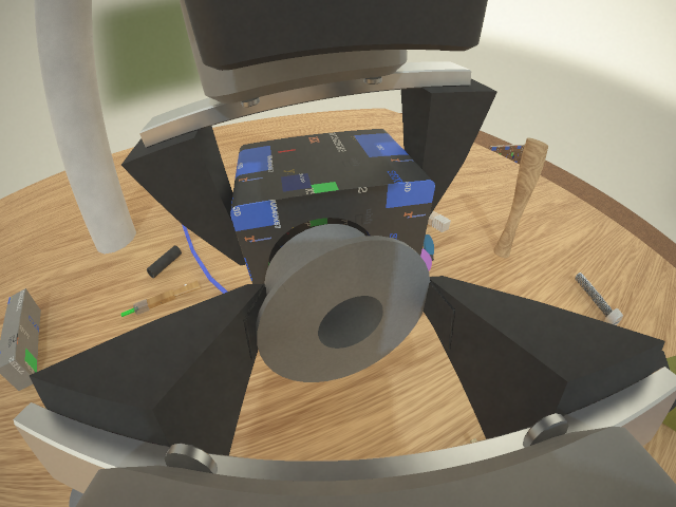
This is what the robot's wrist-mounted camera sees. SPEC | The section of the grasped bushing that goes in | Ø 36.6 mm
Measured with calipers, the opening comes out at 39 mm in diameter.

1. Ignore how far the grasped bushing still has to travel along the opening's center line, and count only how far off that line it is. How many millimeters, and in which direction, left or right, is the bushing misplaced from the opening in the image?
1.2 mm, left

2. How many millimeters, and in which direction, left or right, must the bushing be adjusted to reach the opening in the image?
1.2 mm, right

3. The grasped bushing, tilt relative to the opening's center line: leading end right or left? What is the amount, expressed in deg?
12 degrees left

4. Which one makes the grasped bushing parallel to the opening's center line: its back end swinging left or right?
left

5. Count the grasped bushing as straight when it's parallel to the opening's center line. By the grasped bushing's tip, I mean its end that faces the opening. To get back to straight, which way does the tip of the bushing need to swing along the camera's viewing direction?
Toward the camera

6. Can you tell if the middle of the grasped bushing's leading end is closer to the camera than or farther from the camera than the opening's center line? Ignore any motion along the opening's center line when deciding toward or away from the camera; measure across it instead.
closer

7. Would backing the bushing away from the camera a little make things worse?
No
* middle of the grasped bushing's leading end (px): [323, 277]
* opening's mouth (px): [323, 262]
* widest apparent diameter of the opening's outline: 108 px
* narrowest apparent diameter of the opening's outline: 77 px
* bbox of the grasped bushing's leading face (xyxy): [264, 224, 375, 321]
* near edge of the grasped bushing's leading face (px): [308, 228]
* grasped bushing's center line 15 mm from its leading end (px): [342, 309]
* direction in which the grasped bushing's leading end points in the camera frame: [-0.39, -0.52, 0.76]
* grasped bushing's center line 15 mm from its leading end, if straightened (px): [332, 316]
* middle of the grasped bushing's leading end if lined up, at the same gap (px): [330, 291]
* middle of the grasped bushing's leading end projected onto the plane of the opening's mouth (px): [315, 247]
